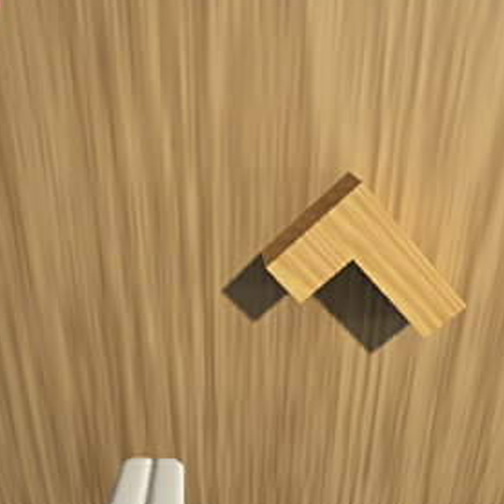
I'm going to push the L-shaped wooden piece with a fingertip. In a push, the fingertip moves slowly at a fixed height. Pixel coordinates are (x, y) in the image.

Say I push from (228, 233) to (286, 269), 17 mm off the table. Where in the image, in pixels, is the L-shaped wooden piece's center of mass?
(364, 255)

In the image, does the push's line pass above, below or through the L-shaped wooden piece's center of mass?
Below it

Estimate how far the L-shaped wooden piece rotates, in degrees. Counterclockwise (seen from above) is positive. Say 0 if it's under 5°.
11
